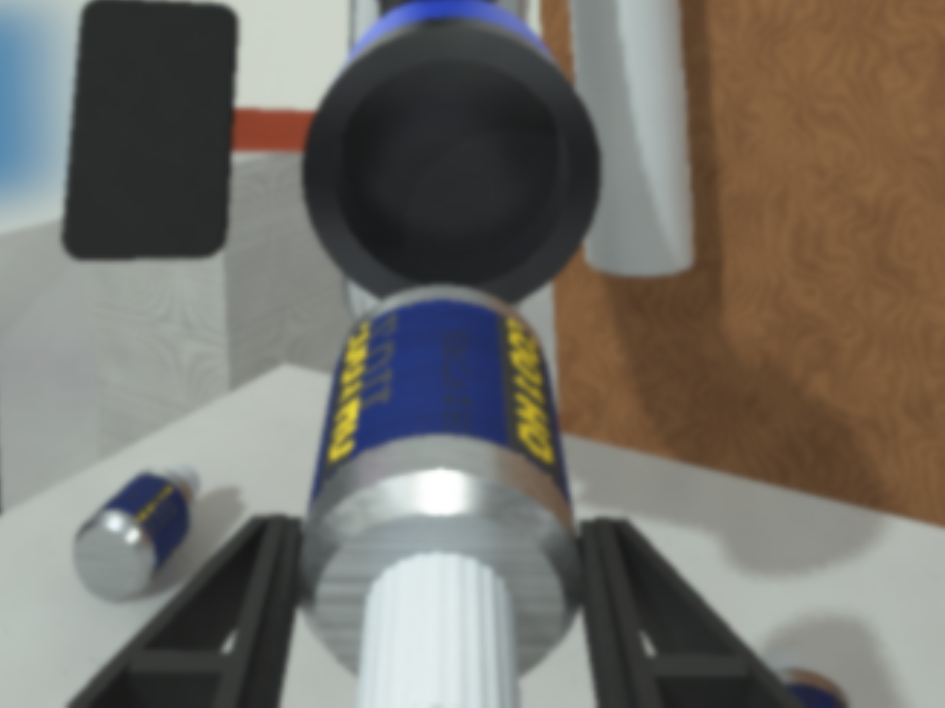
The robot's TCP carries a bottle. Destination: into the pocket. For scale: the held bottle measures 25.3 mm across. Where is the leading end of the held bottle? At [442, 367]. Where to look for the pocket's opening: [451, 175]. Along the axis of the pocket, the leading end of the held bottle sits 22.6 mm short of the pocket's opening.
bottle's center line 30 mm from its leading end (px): [439, 605]
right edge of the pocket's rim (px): [569, 174]
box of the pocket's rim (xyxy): [335, 60, 568, 286]
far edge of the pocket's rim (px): [452, 287]
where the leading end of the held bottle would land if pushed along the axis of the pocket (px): [442, 284]

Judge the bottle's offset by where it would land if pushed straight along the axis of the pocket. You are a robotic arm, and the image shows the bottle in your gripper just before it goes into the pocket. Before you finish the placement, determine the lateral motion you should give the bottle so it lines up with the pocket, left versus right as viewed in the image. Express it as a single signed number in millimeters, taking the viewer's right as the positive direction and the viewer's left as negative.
+1 mm

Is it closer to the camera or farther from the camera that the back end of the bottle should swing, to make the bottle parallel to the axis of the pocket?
closer

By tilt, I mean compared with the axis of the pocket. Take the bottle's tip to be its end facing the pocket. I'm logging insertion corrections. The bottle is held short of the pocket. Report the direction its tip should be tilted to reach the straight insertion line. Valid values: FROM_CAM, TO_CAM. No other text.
FROM_CAM

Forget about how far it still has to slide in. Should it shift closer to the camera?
Yes

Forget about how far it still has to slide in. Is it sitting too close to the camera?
No
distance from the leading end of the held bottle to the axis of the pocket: 16 mm
